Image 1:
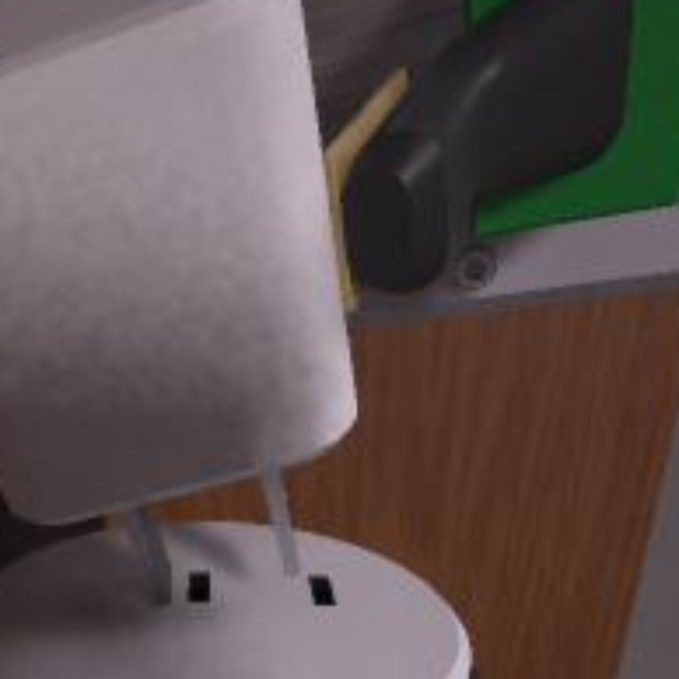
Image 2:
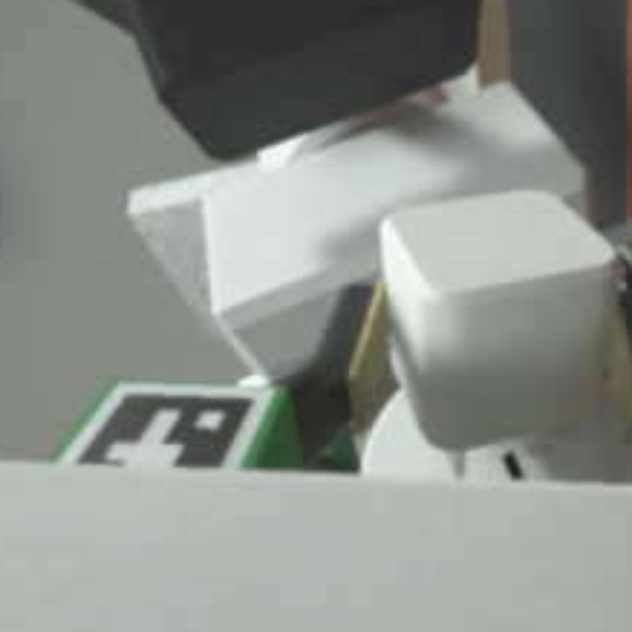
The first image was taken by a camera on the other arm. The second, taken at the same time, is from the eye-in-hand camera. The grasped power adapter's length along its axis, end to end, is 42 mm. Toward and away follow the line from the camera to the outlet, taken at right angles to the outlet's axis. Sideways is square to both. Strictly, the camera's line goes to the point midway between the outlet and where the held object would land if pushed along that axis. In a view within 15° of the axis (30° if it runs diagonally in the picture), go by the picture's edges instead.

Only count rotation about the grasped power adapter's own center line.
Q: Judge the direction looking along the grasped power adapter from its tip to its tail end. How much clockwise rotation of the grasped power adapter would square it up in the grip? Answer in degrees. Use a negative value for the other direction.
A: -23

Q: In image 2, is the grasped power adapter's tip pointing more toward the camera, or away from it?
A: Away

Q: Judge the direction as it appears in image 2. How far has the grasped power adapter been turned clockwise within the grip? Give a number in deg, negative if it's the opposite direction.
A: -23

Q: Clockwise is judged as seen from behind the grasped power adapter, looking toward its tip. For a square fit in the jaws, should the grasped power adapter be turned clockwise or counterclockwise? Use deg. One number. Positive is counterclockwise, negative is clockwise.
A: -23
